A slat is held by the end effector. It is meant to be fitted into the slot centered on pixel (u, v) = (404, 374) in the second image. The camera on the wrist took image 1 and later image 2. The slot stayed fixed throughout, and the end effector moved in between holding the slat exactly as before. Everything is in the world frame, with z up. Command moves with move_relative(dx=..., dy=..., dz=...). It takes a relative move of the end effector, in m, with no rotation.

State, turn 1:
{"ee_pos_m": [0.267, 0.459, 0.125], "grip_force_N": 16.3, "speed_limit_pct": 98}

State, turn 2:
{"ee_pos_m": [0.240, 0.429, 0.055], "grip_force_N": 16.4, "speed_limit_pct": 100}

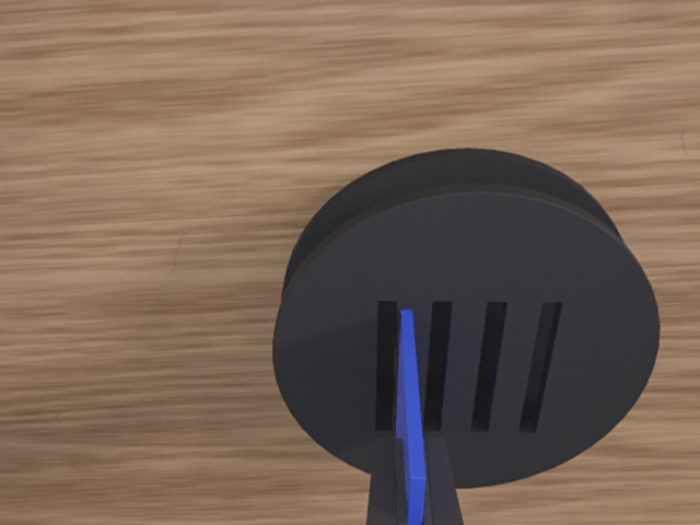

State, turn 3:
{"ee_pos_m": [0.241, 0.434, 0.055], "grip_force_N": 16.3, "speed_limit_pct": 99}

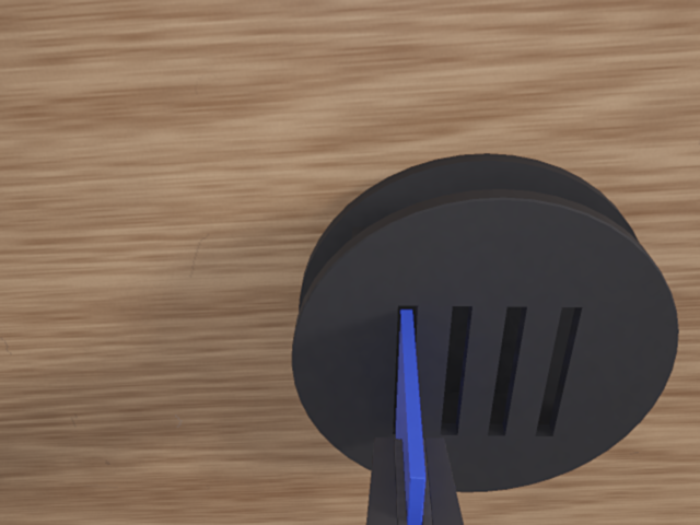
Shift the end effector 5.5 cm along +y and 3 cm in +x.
move_relative(dx=0.030, dy=0.055, dz=0.000)
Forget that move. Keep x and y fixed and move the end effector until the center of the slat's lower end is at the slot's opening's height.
move_relative(dx=0.000, dy=0.000, dz=0.000)
